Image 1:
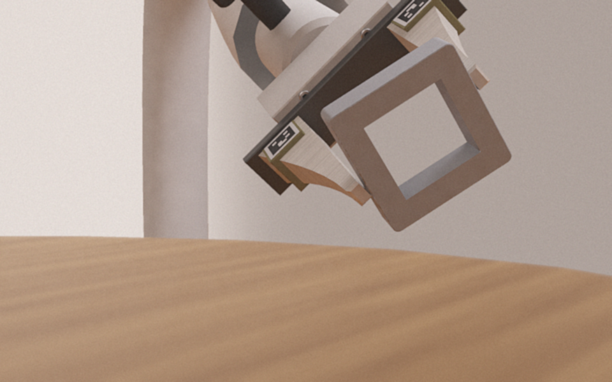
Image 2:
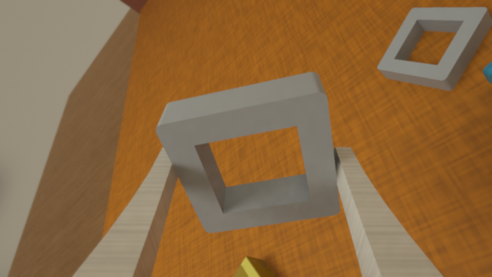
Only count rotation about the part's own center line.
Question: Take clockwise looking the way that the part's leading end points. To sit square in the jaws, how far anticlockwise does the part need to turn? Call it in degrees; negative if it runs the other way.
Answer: -13

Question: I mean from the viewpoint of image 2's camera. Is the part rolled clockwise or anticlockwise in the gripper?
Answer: anticlockwise

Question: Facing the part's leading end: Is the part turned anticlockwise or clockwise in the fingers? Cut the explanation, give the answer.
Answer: clockwise
